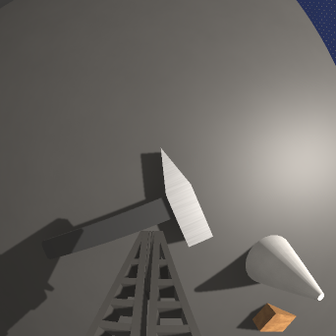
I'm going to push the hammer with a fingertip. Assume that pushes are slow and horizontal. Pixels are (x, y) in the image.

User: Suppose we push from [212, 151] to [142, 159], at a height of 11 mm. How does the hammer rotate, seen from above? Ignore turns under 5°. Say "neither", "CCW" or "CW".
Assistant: CCW

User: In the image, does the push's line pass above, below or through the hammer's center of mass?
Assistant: Above it

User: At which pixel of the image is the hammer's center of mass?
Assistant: [176, 206]

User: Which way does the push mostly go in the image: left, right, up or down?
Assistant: left
